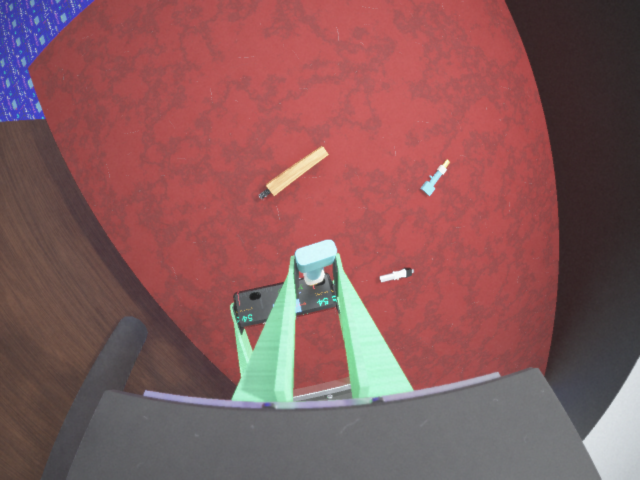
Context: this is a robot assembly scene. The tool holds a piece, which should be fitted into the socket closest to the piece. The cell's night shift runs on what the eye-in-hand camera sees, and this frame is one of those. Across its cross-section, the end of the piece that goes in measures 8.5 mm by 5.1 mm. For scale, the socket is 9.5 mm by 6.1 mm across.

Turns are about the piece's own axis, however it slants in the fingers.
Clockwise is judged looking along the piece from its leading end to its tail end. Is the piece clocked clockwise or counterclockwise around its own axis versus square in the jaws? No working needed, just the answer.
Clockwise

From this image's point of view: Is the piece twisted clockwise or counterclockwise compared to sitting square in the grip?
Counterclockwise

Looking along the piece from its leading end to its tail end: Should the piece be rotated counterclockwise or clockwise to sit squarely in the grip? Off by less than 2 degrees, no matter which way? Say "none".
Counterclockwise

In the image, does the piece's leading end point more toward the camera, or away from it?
Away

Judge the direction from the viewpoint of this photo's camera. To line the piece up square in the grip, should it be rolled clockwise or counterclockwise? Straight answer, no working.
Clockwise
